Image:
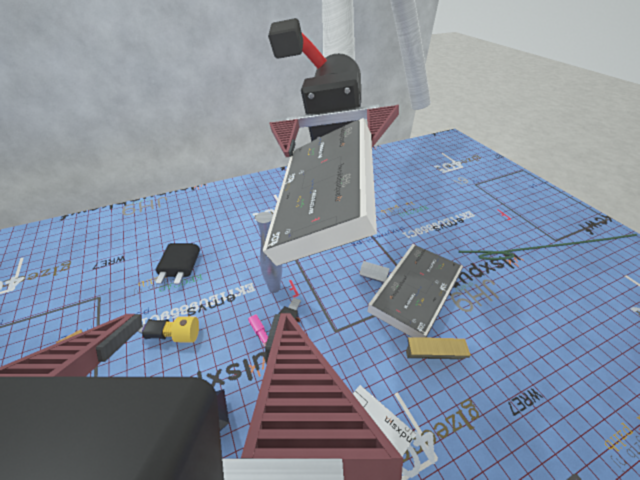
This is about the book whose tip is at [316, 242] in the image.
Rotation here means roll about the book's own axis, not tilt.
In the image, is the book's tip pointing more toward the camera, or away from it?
Toward
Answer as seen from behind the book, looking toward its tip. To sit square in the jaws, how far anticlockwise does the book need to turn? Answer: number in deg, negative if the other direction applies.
18.6
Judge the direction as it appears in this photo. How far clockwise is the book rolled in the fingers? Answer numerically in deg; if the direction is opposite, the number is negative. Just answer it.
-18.6
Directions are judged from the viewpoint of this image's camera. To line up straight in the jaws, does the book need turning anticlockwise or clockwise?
Clockwise
